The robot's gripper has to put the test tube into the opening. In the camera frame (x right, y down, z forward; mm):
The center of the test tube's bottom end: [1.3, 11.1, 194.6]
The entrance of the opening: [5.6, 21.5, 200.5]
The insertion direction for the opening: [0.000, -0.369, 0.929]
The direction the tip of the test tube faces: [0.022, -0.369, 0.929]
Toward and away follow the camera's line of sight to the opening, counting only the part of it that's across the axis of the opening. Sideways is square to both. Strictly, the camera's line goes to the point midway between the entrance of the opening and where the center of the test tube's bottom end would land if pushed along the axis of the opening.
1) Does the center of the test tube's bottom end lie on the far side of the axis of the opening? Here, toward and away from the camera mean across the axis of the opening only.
no

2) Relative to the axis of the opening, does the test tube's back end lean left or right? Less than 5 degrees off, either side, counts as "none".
none

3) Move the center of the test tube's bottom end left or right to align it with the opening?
right
